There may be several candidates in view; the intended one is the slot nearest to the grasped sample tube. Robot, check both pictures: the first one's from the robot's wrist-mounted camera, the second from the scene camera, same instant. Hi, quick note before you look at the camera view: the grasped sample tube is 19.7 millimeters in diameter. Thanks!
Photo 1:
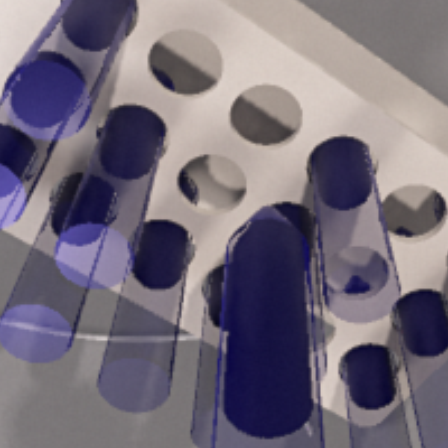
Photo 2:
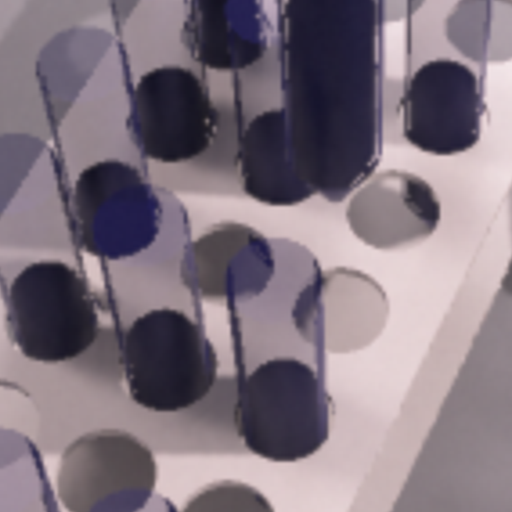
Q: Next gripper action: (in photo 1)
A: It's lined up and straight, so push it straight in.
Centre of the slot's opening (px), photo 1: x=266, y=118
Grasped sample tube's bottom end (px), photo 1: x=267, y=213
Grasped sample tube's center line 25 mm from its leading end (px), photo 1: x=267, y=272
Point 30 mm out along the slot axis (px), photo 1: x=265, y=164
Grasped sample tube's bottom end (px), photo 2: x=335, y=192
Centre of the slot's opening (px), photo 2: x=340, y=309
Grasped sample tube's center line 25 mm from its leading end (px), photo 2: x=333, y=129
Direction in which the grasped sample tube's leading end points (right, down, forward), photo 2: [-0.02, 0.50, 0.87]
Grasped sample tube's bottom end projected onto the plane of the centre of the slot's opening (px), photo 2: x=337, y=312
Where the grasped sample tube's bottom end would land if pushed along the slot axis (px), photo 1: x=267, y=120
